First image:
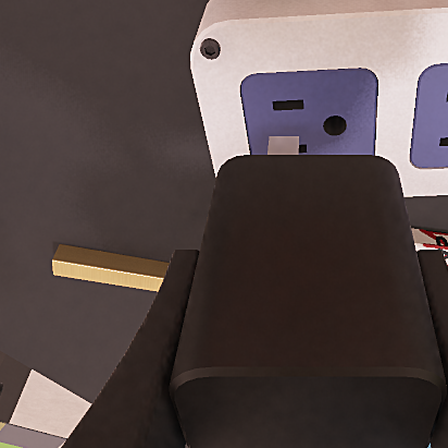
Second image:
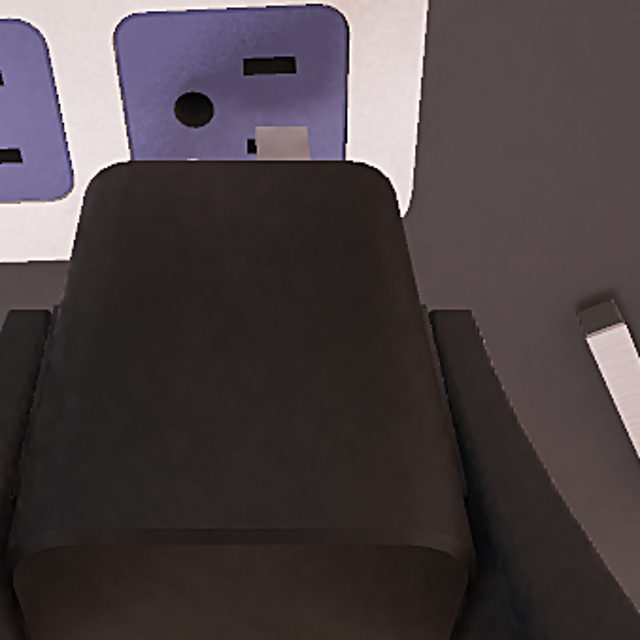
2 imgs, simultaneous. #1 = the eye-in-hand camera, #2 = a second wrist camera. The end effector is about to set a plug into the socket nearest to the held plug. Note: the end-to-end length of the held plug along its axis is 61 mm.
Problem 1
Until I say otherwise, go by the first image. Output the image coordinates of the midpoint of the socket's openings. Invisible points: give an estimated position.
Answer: (311, 127)
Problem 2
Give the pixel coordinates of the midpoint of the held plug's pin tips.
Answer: (308, 162)
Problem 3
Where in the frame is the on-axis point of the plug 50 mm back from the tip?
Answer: (308, 353)
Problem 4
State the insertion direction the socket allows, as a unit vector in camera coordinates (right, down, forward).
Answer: [-0.01, -0.70, 0.71]
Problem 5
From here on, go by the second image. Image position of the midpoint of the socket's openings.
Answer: (235, 108)
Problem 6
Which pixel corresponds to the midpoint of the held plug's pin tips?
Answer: (240, 171)
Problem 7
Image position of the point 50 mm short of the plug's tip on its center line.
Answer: (240, 502)
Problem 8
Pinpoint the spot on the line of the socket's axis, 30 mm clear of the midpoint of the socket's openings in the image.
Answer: (231, 233)
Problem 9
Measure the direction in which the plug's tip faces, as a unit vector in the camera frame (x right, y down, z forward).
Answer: [0.00, -0.67, 0.74]
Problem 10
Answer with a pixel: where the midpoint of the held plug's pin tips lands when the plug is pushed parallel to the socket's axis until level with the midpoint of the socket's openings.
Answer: (241, 113)
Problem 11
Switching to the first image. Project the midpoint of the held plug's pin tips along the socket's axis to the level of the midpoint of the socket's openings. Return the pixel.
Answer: (307, 124)
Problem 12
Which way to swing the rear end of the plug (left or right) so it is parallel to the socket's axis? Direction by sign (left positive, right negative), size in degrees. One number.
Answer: 0
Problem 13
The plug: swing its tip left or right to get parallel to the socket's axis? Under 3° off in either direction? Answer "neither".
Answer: neither
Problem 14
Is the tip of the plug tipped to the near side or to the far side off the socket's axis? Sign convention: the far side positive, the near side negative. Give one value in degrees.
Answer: 3
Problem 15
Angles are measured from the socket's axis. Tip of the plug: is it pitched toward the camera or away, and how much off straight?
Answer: Away, 3°
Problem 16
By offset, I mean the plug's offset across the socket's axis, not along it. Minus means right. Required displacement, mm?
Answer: -0.9 mm
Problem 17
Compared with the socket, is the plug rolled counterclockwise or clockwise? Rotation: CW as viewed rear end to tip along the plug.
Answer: clockwise
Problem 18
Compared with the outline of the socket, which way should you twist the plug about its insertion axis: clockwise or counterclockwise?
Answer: Twist it counterclockwise.
